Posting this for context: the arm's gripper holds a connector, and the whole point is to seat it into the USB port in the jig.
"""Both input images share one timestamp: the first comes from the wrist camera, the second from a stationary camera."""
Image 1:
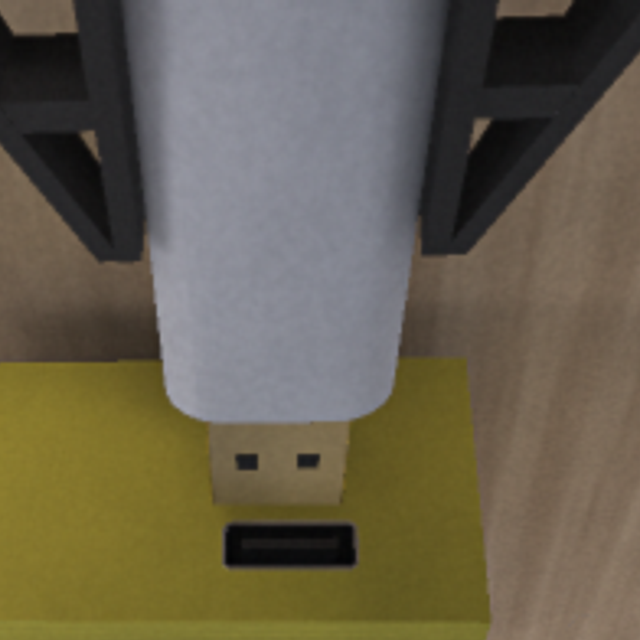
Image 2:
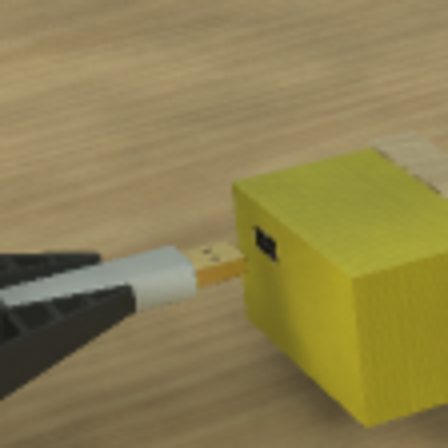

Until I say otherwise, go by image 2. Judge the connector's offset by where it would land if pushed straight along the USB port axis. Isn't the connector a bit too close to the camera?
Yes
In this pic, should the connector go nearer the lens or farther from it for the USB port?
Farther
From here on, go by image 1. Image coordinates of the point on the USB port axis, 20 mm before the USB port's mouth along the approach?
x=295, y=386
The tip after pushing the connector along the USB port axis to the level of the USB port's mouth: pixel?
x=276, y=539
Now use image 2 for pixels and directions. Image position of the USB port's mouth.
x=265, y=243
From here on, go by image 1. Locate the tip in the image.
x=277, y=487
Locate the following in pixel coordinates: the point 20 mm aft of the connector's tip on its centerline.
x=279, y=300
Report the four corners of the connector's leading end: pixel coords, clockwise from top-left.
x=213, y=469, x=341, y=468, x=342, y=506, x=211, y=506
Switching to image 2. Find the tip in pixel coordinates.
x=236, y=257
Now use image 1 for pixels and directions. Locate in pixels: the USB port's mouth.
x=290, y=545
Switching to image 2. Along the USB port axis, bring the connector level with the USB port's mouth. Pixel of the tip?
x=268, y=248
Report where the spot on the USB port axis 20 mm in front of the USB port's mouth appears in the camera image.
x=179, y=266
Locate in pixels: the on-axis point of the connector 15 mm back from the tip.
x=171, y=274
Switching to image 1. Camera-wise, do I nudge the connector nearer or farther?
nearer
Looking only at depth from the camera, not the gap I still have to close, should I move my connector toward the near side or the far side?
Toward the near side.
